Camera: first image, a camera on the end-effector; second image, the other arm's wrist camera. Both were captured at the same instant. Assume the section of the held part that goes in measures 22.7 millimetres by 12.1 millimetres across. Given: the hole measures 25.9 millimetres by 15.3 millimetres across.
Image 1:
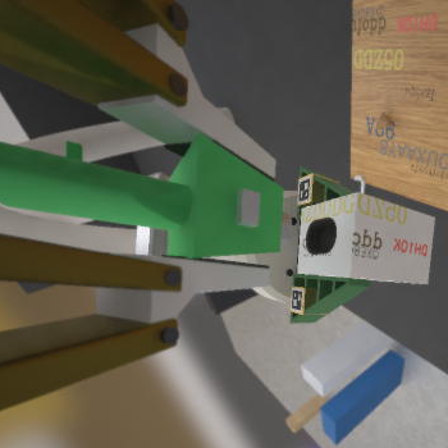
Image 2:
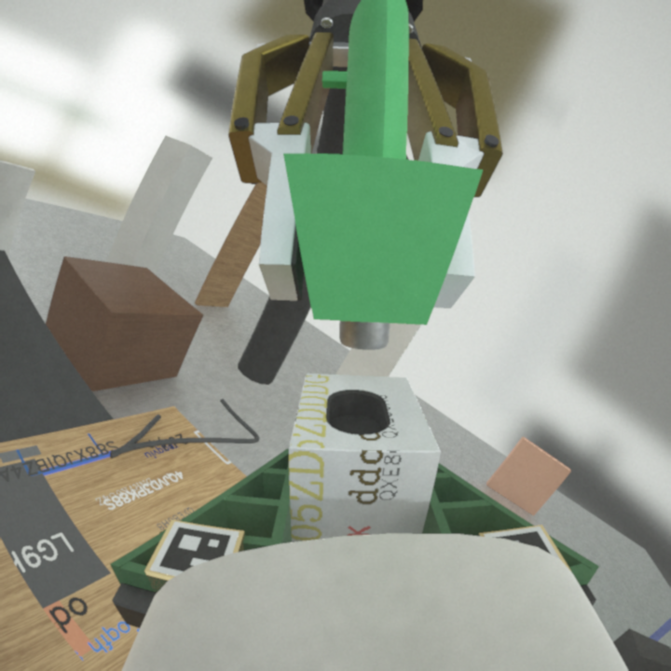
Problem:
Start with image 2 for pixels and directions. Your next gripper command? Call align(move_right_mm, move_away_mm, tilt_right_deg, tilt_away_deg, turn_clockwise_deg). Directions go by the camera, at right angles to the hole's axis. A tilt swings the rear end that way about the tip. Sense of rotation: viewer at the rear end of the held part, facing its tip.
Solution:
align(0.0, 0.0, 0, 0, 0)
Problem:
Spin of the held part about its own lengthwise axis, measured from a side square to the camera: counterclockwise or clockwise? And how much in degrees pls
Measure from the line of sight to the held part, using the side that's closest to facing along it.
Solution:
5° counterclockwise
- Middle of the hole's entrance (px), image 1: [320, 236]
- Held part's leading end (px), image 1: [280, 229]
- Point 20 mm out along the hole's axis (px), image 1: [282, 229]
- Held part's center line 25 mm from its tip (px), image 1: [221, 218]
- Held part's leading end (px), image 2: [362, 337]
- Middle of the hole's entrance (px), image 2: [357, 409]
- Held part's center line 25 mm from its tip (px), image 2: [368, 239]
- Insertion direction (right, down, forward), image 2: [-0.05, 0.96, 0.27]
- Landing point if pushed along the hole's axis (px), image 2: [357, 409]
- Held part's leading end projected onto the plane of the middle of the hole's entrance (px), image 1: [320, 236]
